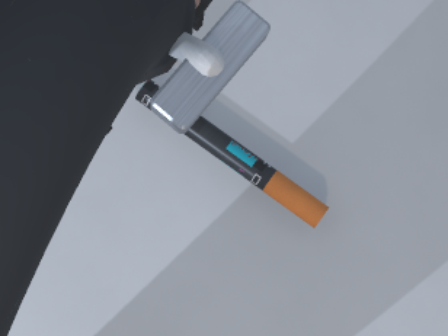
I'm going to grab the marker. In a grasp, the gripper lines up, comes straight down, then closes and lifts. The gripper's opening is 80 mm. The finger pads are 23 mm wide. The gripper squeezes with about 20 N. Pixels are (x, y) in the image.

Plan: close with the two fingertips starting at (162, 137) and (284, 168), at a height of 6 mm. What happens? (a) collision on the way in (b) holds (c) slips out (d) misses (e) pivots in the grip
a
